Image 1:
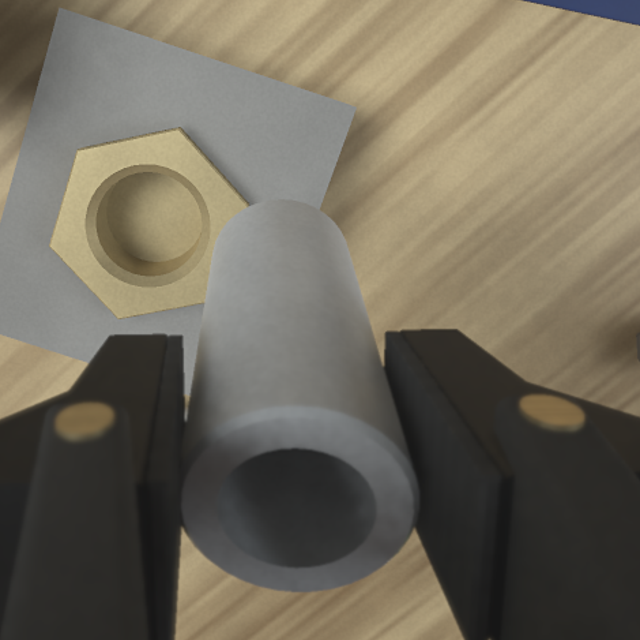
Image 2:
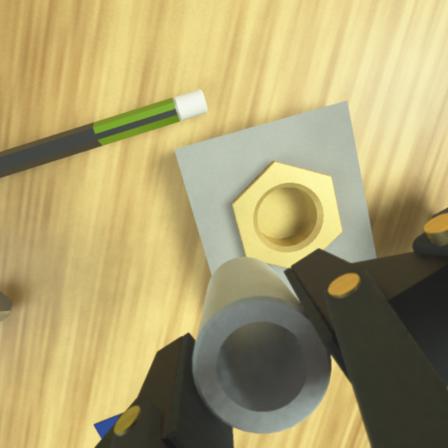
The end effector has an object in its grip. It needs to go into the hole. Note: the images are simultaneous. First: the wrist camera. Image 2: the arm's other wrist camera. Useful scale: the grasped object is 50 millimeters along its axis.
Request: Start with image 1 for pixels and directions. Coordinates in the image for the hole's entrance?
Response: (147, 226)

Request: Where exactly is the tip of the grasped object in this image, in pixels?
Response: (280, 262)

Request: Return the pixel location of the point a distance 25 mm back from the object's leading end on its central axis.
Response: (285, 350)

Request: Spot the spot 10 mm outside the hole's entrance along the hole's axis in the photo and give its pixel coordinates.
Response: (141, 237)

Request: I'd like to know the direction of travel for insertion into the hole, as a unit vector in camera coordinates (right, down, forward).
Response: [0.03, -0.17, 0.99]

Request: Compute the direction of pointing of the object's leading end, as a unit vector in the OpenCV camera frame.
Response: [0.07, -0.36, 0.93]

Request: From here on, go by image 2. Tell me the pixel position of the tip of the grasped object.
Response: (244, 294)

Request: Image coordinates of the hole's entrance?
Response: (288, 218)

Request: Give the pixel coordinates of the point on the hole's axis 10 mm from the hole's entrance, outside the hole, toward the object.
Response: (295, 223)

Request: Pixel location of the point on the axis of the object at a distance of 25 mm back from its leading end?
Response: (250, 319)

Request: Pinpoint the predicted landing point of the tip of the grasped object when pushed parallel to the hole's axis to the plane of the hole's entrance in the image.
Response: (233, 258)

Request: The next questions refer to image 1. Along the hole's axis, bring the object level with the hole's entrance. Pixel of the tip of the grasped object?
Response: (269, 220)

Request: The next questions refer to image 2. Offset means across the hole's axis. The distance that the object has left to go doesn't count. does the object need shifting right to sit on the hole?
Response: yes

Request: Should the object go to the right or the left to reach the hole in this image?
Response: The right

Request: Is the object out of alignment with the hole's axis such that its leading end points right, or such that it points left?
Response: right

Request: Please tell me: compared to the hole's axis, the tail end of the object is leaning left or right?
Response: left

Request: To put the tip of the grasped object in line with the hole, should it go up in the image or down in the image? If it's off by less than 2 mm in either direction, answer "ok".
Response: up

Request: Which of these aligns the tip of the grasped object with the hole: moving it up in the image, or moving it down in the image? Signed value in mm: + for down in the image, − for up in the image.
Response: -16

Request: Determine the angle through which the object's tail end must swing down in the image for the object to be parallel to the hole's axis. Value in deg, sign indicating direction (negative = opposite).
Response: 11

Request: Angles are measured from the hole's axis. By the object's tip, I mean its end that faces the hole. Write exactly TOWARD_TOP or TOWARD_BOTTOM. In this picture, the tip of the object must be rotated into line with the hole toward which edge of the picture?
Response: TOWARD_TOP
